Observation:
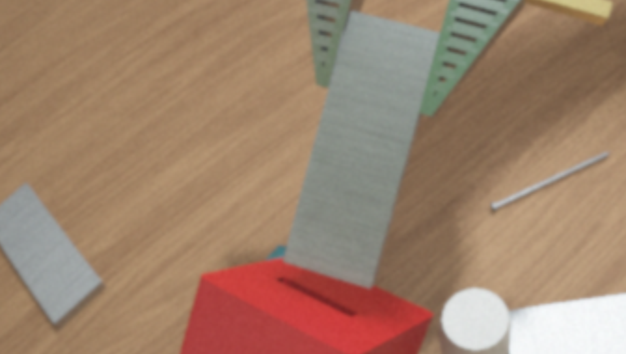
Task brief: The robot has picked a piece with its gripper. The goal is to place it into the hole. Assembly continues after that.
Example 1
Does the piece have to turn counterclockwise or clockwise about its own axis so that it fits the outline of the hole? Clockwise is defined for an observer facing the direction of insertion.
clockwise
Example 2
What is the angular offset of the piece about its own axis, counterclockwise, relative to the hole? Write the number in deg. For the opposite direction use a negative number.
12
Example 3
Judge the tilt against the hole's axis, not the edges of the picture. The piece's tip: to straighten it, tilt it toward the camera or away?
Away, by 5°.
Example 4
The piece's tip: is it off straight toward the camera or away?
Toward, by 5°.
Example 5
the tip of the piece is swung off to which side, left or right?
right
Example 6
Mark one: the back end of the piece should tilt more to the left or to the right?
right
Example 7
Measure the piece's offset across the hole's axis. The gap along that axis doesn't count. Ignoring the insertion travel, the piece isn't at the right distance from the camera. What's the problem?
It's too close to the camera.
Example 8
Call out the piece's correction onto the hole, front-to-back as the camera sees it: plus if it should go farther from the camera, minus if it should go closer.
+4.6 mm
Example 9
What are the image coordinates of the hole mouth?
(316, 296)
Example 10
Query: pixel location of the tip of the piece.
(328, 274)
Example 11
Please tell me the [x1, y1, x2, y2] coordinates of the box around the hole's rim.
[274, 276, 359, 317]
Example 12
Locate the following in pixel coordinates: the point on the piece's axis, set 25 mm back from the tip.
(347, 201)
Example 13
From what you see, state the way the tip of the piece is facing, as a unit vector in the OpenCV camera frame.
[-0.27, 0.96, 0.12]
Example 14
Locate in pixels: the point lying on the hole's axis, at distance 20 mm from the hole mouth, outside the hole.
(334, 242)
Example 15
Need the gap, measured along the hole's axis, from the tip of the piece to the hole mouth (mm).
10.2
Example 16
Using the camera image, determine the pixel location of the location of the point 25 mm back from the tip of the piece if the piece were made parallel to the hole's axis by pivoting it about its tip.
(352, 204)
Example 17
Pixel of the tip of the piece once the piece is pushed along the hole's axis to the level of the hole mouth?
(319, 301)
